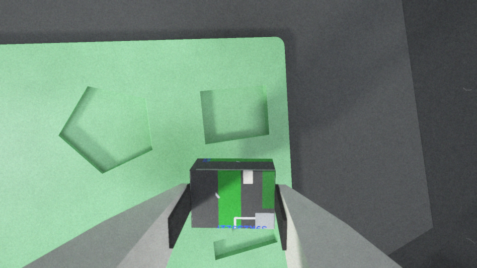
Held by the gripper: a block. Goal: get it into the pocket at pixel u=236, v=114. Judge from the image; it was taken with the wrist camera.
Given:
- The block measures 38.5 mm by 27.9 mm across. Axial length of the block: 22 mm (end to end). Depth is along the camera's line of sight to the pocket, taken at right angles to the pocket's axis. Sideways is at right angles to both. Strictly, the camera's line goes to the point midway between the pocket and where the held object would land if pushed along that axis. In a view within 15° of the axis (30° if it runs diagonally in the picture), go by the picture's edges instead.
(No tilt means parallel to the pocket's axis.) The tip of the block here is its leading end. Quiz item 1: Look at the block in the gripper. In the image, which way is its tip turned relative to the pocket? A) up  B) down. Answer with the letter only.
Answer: A
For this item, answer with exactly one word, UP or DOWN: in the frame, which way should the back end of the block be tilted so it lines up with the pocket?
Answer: UP
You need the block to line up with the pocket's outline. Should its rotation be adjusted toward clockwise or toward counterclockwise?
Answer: It should be adjusted toward counterclockwise.
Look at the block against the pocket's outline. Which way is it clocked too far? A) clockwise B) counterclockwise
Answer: A
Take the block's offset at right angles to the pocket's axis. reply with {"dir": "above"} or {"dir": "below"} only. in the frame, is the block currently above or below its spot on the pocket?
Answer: {"dir": "below"}
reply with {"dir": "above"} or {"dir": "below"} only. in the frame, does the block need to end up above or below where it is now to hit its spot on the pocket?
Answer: {"dir": "above"}
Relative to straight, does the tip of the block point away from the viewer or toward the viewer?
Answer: away
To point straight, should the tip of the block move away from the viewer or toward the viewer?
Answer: toward
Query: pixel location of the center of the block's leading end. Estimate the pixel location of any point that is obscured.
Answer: [235, 184]
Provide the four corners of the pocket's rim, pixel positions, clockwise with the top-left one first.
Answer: [199, 91], [266, 85], [269, 134], [205, 144]
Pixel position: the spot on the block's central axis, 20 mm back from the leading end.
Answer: [232, 198]
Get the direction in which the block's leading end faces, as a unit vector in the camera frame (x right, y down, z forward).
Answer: [0.04, -0.18, 0.98]
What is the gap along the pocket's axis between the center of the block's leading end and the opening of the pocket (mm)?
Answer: 24.0 mm
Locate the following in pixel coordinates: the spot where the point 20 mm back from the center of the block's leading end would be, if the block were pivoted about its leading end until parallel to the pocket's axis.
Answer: [249, 196]
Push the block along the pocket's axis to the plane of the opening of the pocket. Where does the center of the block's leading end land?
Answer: [221, 172]
